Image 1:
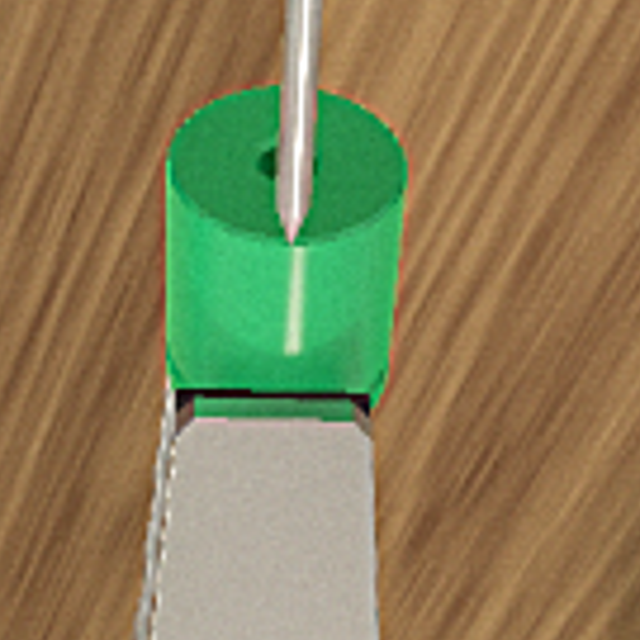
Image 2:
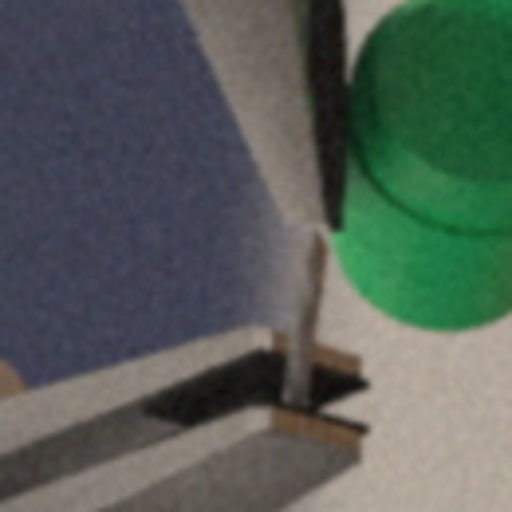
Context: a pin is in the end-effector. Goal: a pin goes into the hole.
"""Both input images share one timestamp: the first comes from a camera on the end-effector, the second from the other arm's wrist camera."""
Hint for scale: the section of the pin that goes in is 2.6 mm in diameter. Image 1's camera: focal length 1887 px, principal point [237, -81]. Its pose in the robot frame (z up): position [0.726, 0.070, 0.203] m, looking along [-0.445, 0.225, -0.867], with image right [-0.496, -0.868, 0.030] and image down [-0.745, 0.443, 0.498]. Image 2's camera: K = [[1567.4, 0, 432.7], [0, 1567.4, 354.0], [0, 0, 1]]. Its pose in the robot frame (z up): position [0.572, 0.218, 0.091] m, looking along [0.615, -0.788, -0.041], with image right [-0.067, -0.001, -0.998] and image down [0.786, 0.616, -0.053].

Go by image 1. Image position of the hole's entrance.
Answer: [287, 158]

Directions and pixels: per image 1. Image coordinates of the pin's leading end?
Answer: [290, 241]

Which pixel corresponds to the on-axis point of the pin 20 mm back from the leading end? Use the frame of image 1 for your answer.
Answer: [303, 20]

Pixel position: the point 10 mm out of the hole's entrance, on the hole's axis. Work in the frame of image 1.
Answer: [293, 56]

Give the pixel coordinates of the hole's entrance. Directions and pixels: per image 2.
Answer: [442, 230]

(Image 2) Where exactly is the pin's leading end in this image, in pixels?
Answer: [315, 229]

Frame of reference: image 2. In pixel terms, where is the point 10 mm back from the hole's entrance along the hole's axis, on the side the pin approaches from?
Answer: [428, 277]

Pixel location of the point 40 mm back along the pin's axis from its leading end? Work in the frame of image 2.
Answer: [296, 386]

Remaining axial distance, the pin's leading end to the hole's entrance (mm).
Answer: 1.1 mm

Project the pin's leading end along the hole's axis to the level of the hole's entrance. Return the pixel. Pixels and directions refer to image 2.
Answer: [316, 223]

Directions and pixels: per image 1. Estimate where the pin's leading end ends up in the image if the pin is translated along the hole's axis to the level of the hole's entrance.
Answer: [290, 253]

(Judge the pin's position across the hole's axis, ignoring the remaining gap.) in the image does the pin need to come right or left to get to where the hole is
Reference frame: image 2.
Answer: right

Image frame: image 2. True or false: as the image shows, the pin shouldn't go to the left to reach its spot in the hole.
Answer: True
